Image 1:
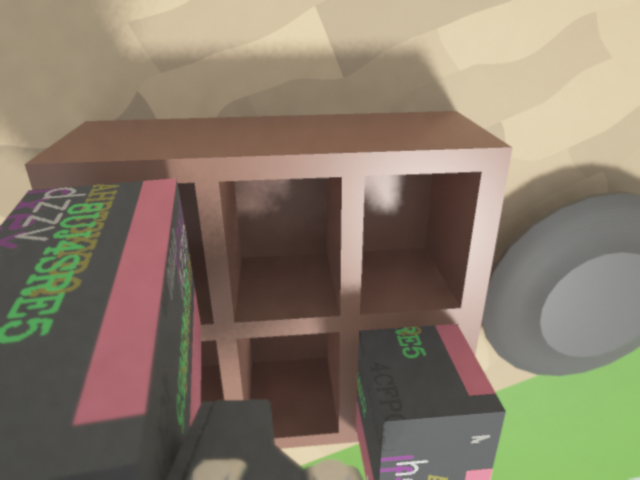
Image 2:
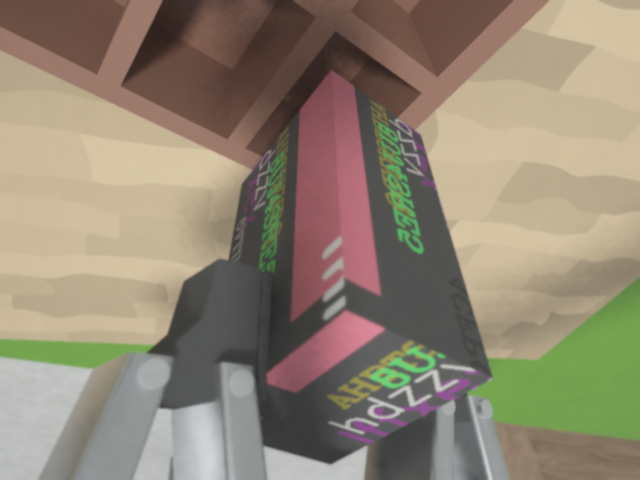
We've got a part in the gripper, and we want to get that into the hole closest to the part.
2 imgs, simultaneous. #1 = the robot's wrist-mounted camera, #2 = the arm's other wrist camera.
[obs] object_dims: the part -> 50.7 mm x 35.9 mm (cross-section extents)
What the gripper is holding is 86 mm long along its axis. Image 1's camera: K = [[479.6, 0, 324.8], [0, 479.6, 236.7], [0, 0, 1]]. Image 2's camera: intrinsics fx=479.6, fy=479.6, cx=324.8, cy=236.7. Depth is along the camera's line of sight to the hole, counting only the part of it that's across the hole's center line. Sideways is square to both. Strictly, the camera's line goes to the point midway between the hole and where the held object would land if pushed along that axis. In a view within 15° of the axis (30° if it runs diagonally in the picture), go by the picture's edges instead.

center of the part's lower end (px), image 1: (124, 267)
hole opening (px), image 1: (145, 261)
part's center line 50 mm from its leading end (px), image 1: (88, 402)
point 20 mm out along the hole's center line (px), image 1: (129, 298)
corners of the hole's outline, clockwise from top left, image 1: (64, 187), (194, 182), (214, 324), (103, 331)
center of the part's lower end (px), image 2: (327, 160)
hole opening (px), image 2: (330, 121)
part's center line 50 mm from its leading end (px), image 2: (331, 272)
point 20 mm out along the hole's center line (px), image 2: (336, 159)
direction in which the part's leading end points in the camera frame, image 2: [-0.02, -0.69, 0.72]
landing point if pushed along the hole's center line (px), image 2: (324, 135)
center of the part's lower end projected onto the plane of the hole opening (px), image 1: (136, 245)
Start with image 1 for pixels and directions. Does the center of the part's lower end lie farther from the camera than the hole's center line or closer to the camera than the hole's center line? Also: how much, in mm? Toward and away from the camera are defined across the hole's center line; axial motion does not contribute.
closer, 4.1 mm
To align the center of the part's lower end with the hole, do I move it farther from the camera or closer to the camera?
farther
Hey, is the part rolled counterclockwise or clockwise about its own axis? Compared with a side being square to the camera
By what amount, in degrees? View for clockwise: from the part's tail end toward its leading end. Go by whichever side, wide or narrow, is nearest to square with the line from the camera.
counterclockwise, 23°
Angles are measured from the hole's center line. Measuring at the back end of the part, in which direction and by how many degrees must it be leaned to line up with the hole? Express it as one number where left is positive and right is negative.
+7°
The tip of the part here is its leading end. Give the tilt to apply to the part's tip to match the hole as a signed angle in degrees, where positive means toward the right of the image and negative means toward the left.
+7°
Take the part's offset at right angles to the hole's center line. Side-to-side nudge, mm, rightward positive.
4.7 mm
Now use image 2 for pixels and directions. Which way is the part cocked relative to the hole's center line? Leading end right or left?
right
